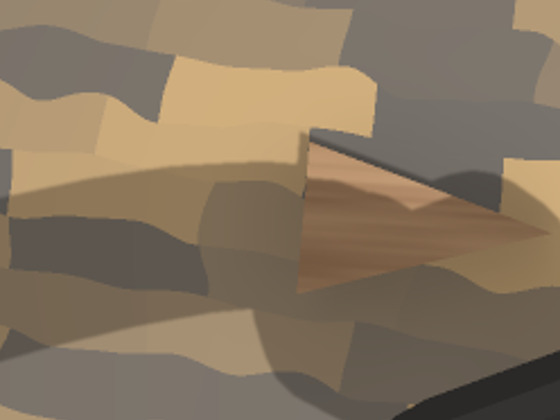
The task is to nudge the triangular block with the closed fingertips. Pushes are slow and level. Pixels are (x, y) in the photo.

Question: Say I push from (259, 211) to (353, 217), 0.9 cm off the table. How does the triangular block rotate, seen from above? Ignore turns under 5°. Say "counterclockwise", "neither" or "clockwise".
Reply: neither
